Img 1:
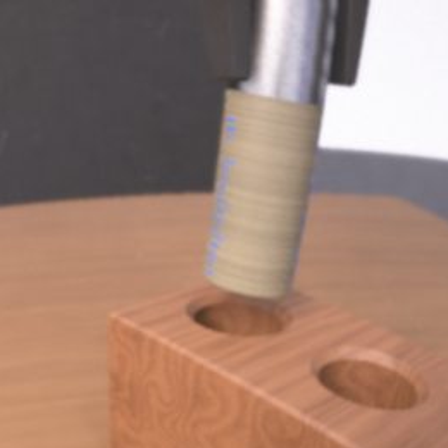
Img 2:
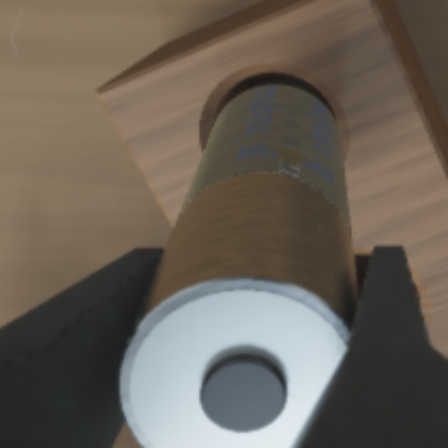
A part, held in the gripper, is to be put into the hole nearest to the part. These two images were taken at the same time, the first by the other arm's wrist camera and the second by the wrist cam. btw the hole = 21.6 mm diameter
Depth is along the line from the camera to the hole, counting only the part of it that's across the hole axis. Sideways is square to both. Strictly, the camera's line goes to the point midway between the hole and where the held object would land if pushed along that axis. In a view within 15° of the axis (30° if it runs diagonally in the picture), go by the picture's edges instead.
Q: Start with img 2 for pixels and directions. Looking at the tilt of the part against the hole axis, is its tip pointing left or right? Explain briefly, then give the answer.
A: Tip at (277, 146)
50 mm back along its center line: (258, 284)
If it were straight, that would be at (208, 285)
The difference has a component of 44.5 px right
At about 9.4 px/mm, that's 44.5 / 9.4 = 4.7 mm
Its rear end leans asin(4.7 / 50) = 5° that way, so its tip points left
Answer: left
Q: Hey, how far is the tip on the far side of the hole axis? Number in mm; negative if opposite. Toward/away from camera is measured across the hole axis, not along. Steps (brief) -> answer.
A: Img 2: tip at (277, 146), hole at (274, 136)
Img 1: tip at (247, 282), hole at (239, 312)
Let g be the gap along the axis, d the offset away from img 2's camera, and s the offset to the right in img 2
s ≈ 1.2 mm
In img 2 it looks 1.3 mm out along the axis: 0.32 g + 0.95 d - 0.01 s = 1.3
In img 1 it looks 7.3 mm out along the axis: 0.92 g - 0.39 d - 0.01 s = 7.3
Solving: g = 7.5 mm, d = -1.1 mm
Answer: -1.1
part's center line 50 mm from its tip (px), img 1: (280, 66)
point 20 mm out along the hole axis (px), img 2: (254, 174)
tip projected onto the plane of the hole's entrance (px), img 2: (283, 133)
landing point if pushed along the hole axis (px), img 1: (244, 311)
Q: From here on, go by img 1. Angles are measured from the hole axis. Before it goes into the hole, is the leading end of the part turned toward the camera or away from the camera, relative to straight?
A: toward
